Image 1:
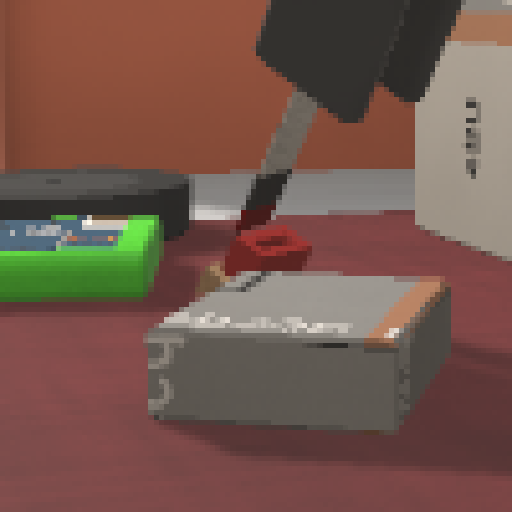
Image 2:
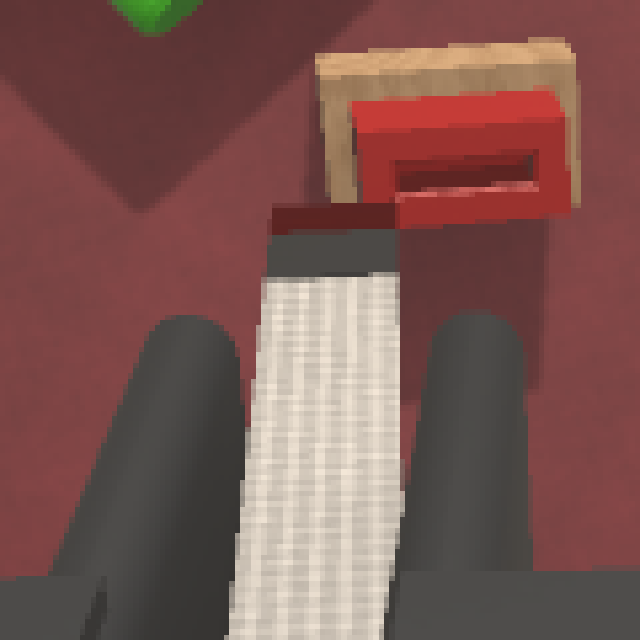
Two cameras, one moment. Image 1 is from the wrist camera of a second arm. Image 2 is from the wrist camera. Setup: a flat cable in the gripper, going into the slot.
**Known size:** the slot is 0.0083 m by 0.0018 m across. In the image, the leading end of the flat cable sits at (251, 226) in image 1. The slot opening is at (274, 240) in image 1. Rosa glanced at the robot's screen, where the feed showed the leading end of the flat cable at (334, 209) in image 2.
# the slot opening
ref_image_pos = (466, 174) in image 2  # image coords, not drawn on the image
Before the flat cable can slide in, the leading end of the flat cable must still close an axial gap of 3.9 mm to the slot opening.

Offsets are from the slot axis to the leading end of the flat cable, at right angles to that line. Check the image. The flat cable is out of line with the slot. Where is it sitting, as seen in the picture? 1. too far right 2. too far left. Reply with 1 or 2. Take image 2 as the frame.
2
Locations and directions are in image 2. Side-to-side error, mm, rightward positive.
-8.1 mm
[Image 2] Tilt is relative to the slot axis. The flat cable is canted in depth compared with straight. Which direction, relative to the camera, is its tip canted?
Toward the camera
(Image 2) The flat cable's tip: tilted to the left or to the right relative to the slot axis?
right
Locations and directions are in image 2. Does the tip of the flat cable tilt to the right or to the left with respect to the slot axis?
right
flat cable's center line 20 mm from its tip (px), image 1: (299, 115)
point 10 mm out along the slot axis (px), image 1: (298, 185)
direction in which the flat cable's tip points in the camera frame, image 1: [-0.36, 0.70, 0.61]
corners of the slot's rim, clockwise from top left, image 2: (396, 165), (533, 155), (534, 183), (398, 194)
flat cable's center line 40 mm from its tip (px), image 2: (319, 572)
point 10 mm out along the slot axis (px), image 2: (487, 230)
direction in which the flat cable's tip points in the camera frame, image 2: [-0.12, -0.52, 0.85]
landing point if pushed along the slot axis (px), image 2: (330, 188)
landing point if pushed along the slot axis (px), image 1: (242, 248)
